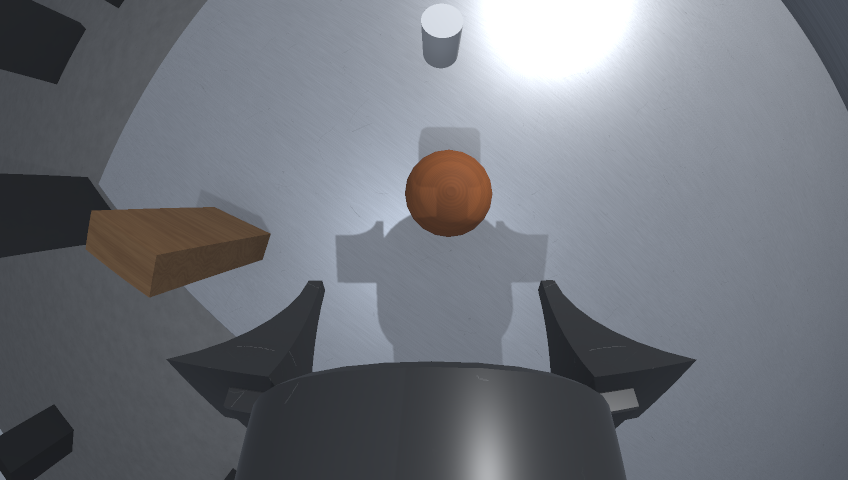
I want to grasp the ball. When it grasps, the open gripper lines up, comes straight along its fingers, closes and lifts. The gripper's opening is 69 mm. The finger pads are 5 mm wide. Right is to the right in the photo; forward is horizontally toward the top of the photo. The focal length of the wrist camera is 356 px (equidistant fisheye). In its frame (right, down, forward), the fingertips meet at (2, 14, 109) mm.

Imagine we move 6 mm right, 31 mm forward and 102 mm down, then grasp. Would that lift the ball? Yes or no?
Yes

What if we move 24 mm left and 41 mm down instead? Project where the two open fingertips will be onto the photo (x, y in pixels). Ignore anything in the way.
(299, 263) and (455, 264)

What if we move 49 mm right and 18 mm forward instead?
(478, 229) and (665, 231)
